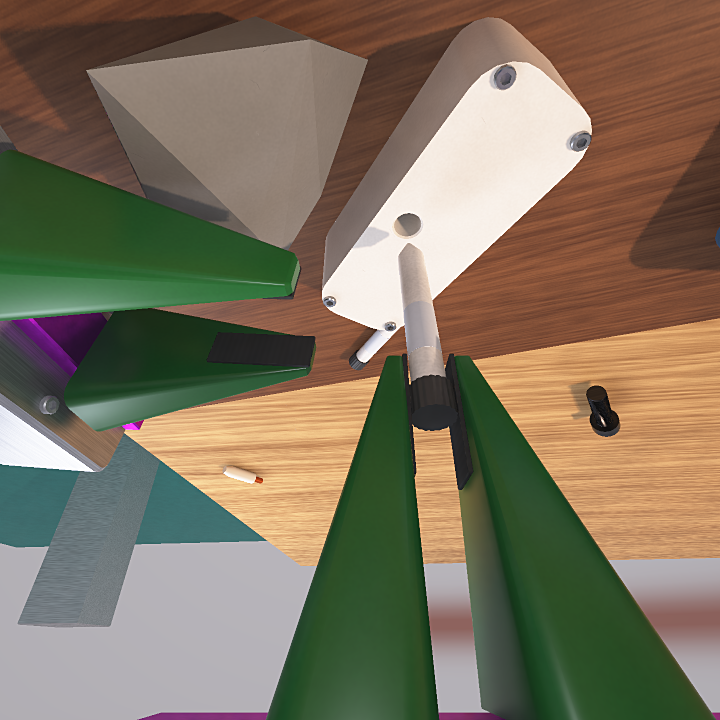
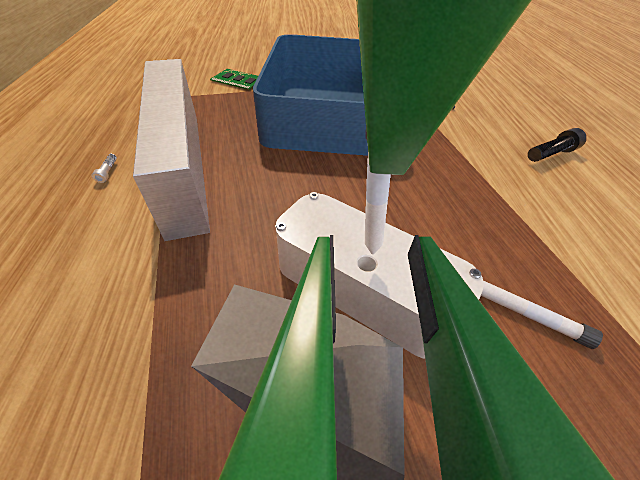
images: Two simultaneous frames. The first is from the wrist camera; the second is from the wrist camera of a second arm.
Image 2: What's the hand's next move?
Tilt the held part's back end 6° right, pivoting on its leading end. Shift the held part 1.4 mm left. Then push it straight in.
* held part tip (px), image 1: (408, 245)
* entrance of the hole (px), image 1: (407, 226)
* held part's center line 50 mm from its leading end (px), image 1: (425, 362)
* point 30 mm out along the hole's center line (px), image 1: (414, 291)
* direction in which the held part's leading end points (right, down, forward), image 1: [0.00, -0.74, 0.67]
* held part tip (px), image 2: (372, 252)
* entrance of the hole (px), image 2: (367, 263)
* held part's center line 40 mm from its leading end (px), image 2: (378, 182)
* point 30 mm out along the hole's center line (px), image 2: (378, 217)
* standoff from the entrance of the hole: 8.0 mm
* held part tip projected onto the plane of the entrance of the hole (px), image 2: (370, 263)
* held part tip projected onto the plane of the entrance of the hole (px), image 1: (407, 230)

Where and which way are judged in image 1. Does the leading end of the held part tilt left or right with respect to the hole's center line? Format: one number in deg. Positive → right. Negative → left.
-1

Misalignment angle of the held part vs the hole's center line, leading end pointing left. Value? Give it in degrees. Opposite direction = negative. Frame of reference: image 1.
1
